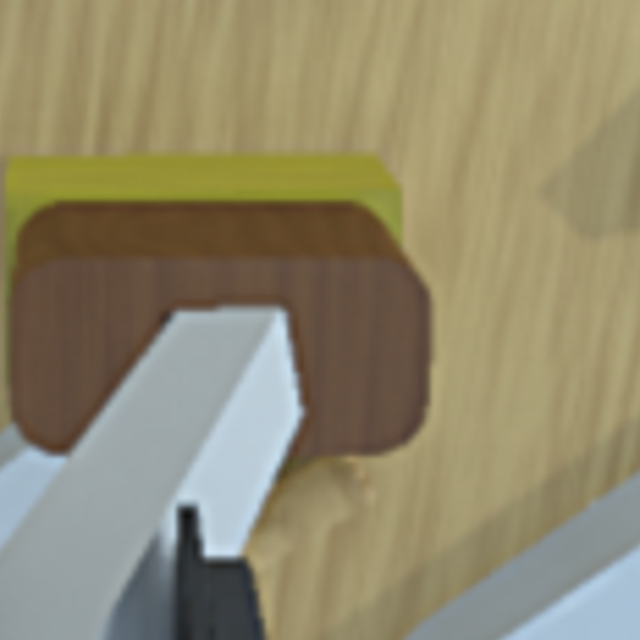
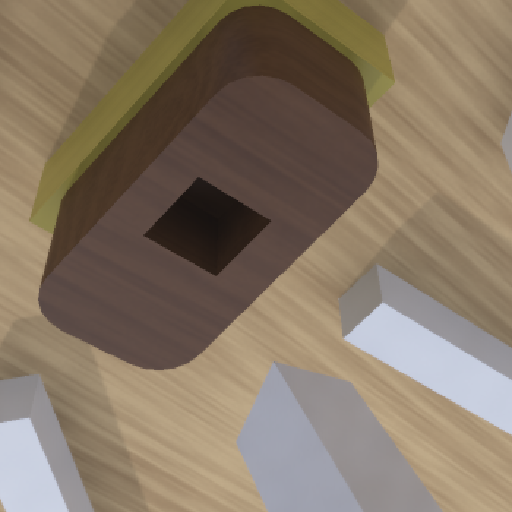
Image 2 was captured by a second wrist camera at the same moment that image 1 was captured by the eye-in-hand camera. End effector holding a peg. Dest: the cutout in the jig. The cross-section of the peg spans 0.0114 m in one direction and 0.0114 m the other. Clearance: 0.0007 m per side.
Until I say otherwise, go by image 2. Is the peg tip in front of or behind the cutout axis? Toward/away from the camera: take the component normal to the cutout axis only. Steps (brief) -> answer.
Image 2: leading end at (294, 411), cutout at (207, 228)
Image 1: leading end at (238, 362), cutout at (212, 363)
Let g be the gap along the axis, d the offset away from image 2's camera, and s the offset to the right in image 2
s ≈ 11.5 mm
In image 2 it looks 23.2 mm out along the axis: 0.61 g + 0.79 d - 0.05 s = 23.2
In image 1 it looks 0.5 mm out along the axis: 0.46 g - 0.37 d - 0.81 s = 0.5
Solving: g = 28.1 mm, d = 8.4 mm
=> behind
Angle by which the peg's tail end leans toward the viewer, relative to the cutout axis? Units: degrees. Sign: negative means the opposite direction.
17
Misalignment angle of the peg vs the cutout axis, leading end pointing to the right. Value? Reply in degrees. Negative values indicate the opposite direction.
-14
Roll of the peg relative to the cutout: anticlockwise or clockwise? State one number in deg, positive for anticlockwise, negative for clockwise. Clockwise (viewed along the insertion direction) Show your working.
Across its leading end, its midline runs from (275, 451) to (312, 371)
Matched to the cutout, that would run from (268, 448) to (320, 374)
So it's rolled about 11° anticlockwise
=> 11
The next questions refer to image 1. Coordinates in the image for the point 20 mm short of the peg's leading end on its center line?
(184, 454)
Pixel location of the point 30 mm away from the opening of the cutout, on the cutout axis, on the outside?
(245, 496)
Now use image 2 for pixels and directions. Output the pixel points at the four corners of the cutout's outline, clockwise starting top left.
(198, 176), (271, 220), (216, 276), (143, 235)
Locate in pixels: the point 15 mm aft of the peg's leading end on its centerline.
(331, 474)
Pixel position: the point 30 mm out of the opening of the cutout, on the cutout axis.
(200, 380)
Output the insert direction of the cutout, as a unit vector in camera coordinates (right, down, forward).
[-0.16, -0.52, 0.84]
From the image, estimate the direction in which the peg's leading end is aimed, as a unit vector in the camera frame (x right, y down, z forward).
[-0.42, -0.24, 0.88]
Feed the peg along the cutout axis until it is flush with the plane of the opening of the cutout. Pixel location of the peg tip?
(287, 269)
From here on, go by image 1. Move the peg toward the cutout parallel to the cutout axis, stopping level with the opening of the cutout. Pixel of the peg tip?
(208, 257)
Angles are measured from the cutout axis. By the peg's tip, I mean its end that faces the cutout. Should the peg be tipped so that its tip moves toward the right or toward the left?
Its tip should move toward the left.
